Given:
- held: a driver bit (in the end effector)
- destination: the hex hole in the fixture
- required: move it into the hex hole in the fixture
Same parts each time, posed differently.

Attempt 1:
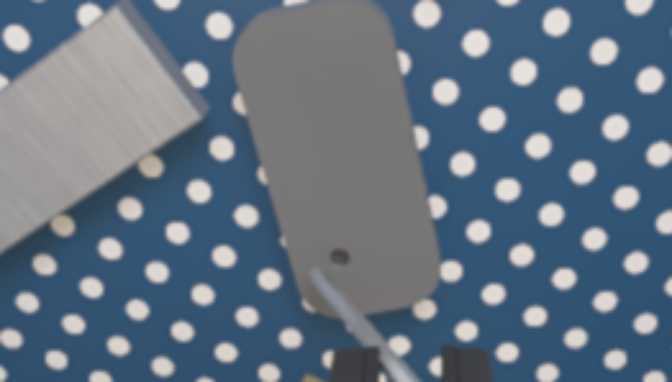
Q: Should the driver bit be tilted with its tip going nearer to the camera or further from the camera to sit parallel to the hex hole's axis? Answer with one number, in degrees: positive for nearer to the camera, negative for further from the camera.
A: 8
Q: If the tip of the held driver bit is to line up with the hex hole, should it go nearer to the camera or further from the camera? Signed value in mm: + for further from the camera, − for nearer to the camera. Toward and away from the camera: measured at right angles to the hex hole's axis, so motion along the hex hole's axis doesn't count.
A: -2.2
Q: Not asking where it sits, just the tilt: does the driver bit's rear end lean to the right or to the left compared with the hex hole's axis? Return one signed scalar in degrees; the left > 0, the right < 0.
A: -22
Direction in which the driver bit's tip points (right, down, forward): [-0.37, -0.37, 0.85]

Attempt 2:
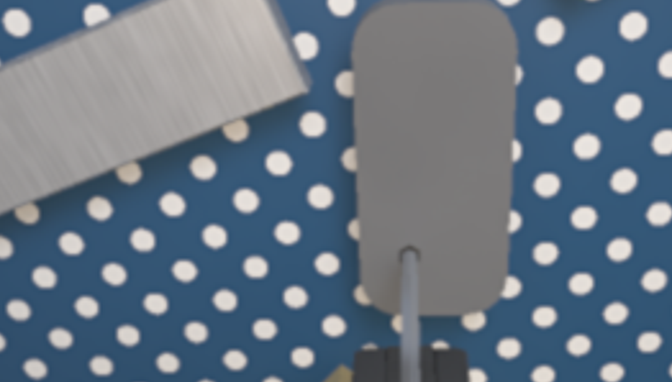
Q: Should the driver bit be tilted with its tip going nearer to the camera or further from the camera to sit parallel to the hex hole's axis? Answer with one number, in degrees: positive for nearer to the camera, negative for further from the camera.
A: 0
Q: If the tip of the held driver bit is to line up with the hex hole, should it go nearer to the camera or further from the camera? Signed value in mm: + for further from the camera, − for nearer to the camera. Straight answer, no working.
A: 0.0
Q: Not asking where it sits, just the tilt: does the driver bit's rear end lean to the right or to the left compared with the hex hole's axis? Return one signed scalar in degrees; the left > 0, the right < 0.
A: 0
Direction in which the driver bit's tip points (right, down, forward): [0.02, -0.46, 0.89]

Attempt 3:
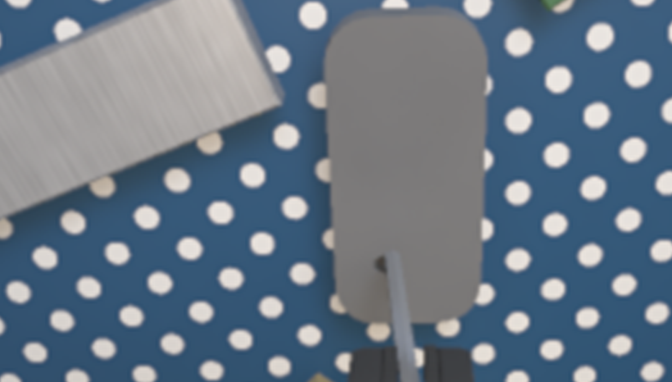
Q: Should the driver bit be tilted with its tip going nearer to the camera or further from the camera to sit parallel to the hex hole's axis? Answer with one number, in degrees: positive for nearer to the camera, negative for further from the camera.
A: 0
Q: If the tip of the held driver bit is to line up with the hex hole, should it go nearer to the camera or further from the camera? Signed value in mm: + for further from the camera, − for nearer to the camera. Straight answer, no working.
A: 2.4
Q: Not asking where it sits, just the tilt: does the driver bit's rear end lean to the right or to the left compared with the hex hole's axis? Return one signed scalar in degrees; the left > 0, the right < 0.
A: -2
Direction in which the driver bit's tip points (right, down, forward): [-0.05, -0.46, 0.89]

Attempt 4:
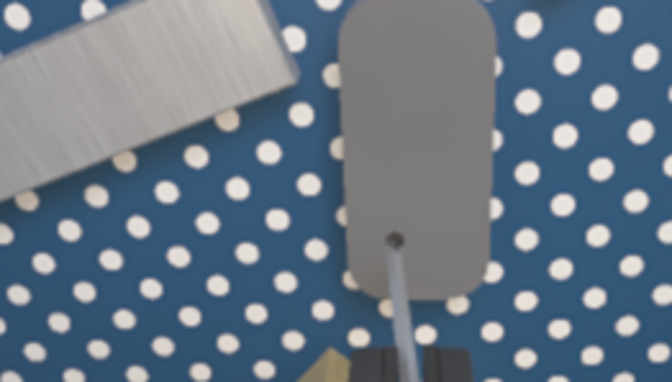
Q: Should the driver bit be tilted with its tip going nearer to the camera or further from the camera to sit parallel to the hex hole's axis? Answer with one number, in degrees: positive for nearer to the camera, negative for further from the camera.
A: 1
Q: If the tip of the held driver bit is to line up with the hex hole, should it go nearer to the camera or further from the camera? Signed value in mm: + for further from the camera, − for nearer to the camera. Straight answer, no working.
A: 0.1
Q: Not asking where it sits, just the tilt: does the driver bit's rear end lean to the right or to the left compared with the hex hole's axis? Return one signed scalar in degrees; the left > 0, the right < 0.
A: -4
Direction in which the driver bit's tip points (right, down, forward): [-0.04, -0.45, 0.89]

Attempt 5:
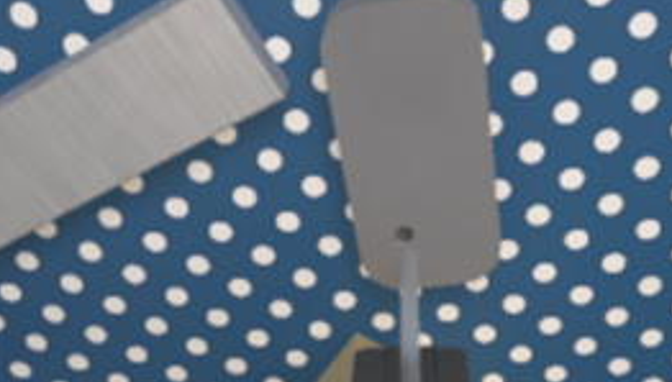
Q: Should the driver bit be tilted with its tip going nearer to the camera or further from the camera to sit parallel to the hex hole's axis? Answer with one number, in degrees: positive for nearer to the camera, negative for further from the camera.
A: 8
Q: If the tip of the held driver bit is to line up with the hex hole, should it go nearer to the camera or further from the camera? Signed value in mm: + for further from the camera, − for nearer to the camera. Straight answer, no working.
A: 0.7
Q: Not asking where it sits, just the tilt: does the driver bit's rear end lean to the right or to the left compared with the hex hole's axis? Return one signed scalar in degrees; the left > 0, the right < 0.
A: 0
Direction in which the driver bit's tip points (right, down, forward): [0.02, -0.46, 0.89]
